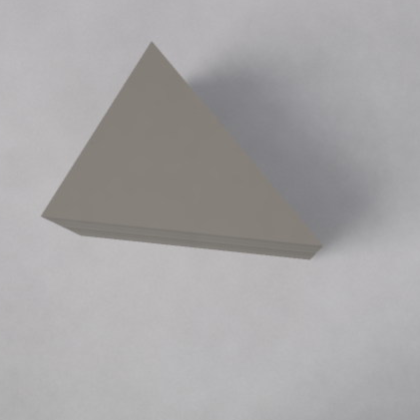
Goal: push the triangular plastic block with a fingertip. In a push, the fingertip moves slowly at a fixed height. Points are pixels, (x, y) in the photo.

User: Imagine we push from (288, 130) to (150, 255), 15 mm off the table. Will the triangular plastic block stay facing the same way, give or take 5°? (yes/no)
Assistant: no
